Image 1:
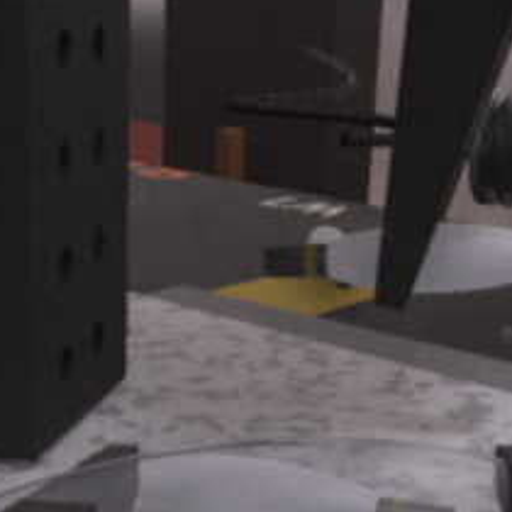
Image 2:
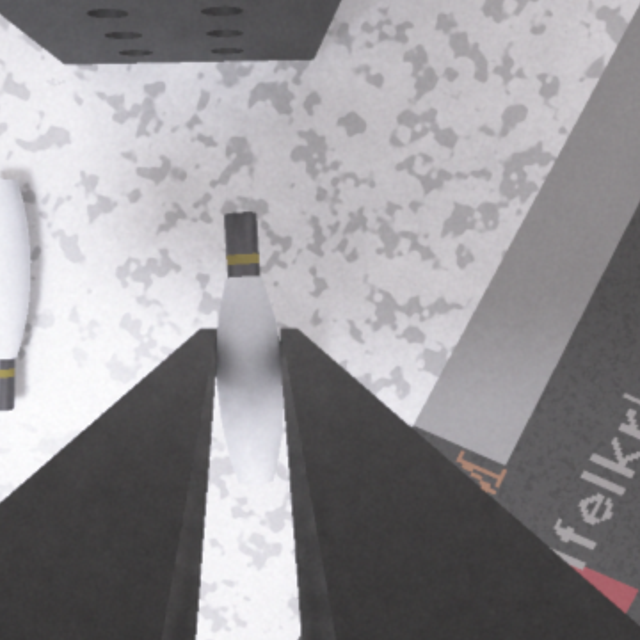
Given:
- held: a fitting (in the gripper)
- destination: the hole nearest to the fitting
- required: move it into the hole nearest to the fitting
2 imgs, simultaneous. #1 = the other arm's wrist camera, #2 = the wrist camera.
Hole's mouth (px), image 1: (99, 245)
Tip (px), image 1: (267, 261)
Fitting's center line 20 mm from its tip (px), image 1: (412, 258)
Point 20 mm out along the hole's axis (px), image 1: (239, 258)
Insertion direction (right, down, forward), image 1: [-0.98, -0.12, 0.14]
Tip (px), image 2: (240, 213)
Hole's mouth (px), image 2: (224, 33)
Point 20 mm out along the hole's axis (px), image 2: (228, 187)
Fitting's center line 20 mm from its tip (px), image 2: (248, 359)
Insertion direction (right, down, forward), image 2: [-0.02, -0.99, -0.16]
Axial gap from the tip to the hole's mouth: 23.5 mm
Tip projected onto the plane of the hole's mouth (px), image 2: (236, 33)
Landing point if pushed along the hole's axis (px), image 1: (102, 245)

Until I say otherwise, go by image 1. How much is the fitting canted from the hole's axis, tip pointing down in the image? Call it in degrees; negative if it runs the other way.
6

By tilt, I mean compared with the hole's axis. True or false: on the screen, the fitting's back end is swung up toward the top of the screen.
True

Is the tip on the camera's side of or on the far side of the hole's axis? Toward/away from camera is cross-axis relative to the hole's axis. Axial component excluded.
Far side

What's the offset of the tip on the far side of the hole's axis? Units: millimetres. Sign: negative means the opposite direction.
1.5

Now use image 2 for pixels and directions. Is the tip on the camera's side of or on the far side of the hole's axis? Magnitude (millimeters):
0.3 mm to the far side

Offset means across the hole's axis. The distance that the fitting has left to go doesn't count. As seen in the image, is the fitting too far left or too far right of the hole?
Too far right

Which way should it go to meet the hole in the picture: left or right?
Left
